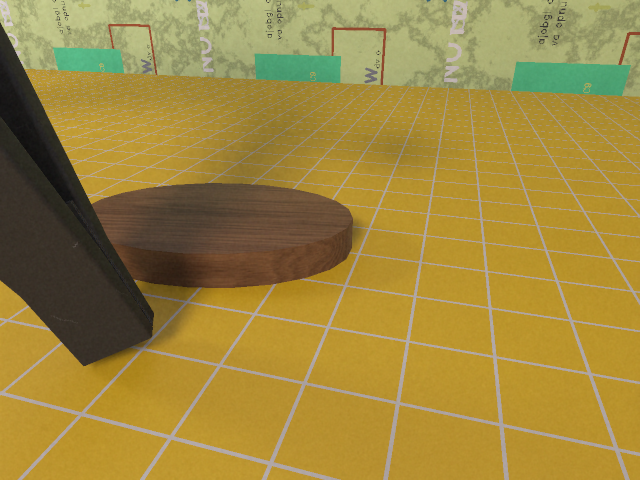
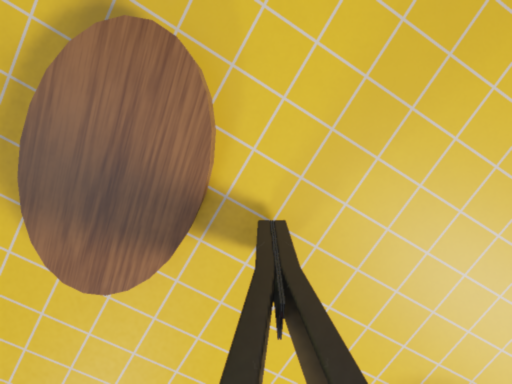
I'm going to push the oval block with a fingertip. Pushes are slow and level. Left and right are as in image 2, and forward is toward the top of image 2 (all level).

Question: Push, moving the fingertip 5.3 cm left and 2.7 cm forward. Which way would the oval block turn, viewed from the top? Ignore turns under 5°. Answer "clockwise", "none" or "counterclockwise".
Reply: none

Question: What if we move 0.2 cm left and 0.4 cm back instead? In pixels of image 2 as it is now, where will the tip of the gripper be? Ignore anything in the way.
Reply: (267, 245)

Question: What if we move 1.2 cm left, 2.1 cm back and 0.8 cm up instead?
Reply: (246, 288)

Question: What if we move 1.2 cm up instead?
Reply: (273, 248)

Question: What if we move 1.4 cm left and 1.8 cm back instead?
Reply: (241, 273)
